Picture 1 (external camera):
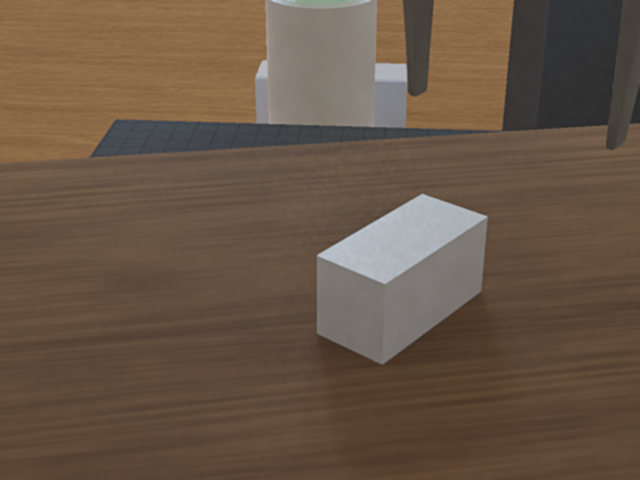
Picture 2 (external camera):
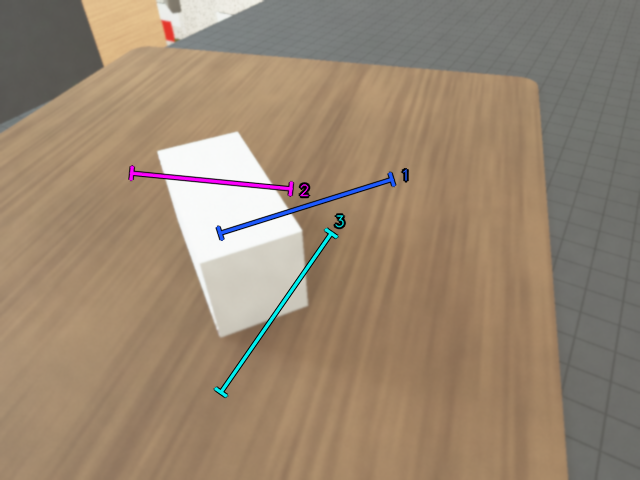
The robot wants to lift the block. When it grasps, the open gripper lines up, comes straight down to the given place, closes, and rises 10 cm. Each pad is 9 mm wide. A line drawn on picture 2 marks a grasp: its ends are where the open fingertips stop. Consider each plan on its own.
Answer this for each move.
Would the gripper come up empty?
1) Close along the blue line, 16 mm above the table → Yes.
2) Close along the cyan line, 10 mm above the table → Yes.
